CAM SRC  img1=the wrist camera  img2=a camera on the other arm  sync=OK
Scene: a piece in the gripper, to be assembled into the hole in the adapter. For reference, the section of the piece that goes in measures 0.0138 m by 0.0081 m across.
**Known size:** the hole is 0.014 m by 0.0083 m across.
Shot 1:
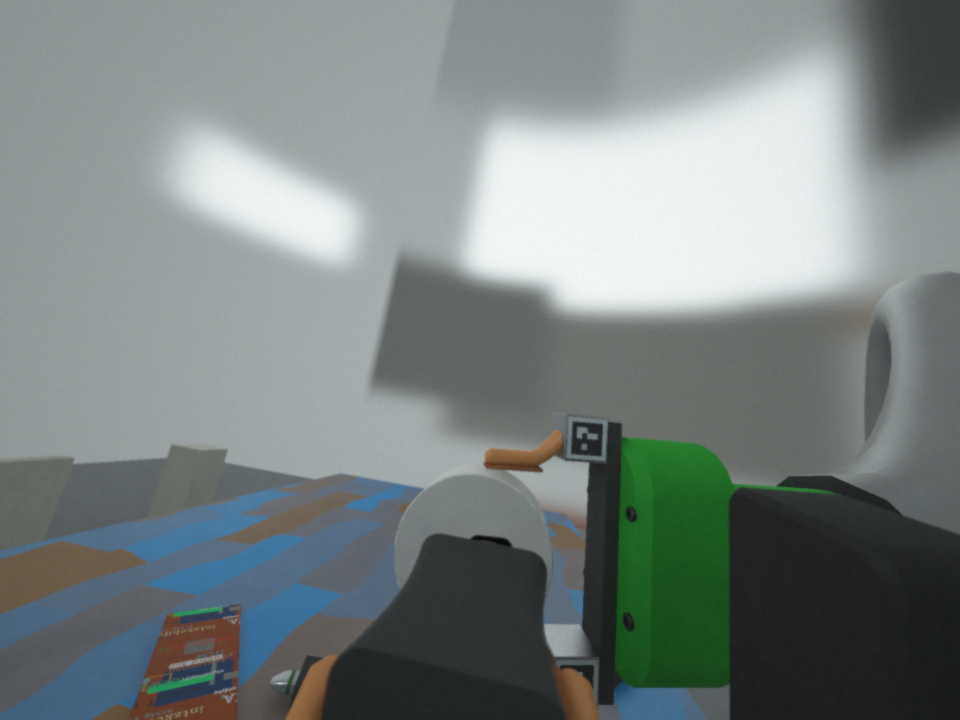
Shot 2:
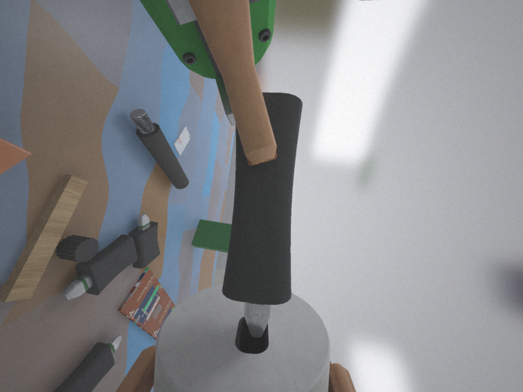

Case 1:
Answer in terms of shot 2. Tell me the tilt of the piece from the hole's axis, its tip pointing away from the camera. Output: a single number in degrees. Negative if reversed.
-1
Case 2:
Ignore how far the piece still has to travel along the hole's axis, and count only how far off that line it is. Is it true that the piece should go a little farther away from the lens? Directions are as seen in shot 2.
No
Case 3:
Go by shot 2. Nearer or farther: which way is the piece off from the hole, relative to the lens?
Farther
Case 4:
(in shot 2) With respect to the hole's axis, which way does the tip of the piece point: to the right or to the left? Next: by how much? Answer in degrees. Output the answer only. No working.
0 degrees
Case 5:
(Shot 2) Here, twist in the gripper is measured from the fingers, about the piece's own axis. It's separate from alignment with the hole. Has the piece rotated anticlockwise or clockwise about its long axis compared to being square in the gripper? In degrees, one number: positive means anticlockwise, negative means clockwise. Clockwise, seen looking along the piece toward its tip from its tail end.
-5
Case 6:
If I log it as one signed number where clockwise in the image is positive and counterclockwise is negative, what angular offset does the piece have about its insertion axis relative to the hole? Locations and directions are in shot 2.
4°
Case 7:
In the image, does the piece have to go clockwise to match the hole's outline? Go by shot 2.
No.
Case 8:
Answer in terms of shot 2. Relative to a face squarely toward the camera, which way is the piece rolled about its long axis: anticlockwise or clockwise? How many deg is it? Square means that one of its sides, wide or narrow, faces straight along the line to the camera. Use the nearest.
Clockwise, 3 degrees
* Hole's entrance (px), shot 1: (489, 551)
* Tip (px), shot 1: (487, 547)
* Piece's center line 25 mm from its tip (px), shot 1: (477, 587)
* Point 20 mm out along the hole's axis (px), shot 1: (484, 583)
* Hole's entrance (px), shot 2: (252, 332)
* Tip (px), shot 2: (256, 329)
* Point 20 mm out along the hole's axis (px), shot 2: (256, 266)
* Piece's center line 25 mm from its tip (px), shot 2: (262, 248)
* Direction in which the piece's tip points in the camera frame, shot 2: [-0.06, 1.00, -0.03]
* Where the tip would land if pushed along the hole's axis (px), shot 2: (256, 330)
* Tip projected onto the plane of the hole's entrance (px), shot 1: (487, 547)
